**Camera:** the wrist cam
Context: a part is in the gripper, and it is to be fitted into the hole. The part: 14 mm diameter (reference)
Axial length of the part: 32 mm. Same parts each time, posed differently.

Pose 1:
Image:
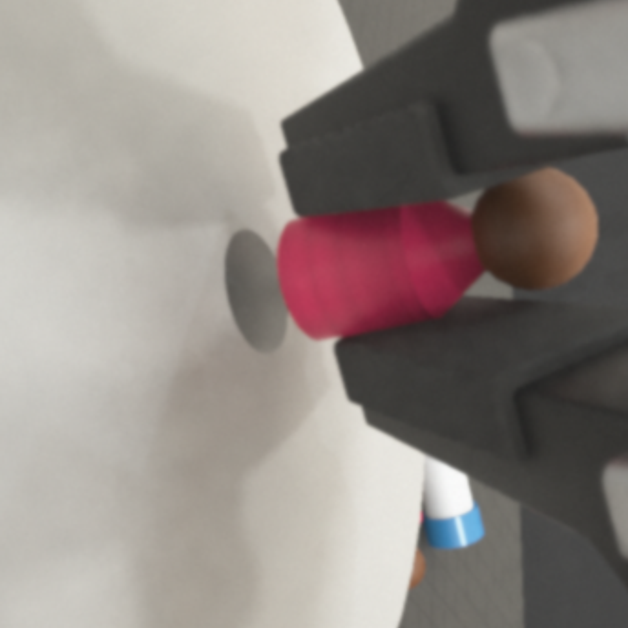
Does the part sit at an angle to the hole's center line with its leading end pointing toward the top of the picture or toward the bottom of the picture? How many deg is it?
0.0°
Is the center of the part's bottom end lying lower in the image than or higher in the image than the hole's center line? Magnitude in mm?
0 mm
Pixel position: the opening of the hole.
(258, 291)

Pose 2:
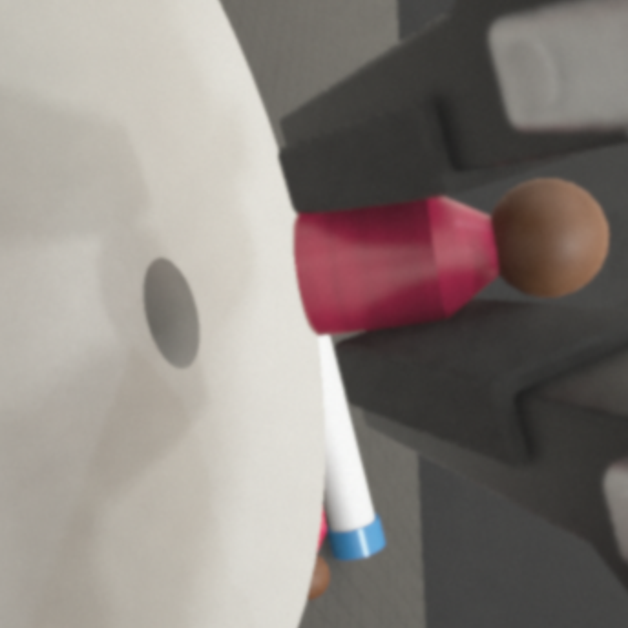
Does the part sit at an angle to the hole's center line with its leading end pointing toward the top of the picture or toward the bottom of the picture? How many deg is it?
up, 5.3°
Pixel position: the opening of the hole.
(173, 312)

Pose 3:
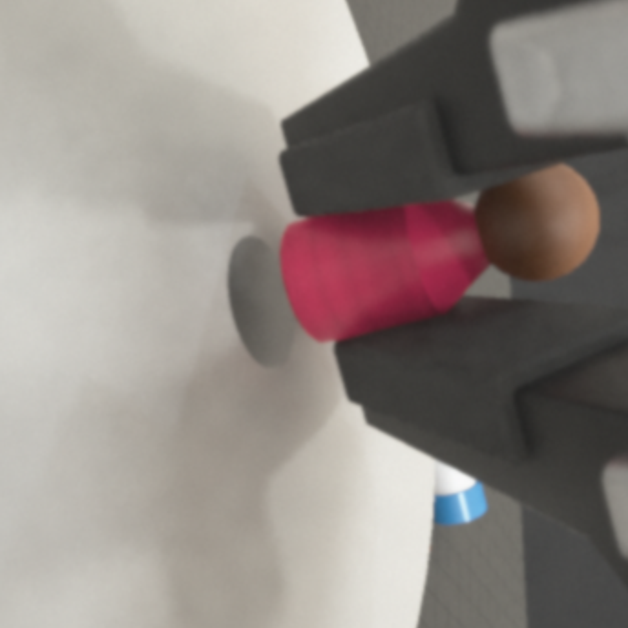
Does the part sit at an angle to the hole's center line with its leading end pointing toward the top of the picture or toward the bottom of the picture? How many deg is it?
down, 2.4°
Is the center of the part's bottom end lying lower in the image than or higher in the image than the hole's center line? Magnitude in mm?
higher, 1 mm
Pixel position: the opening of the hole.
(263, 301)
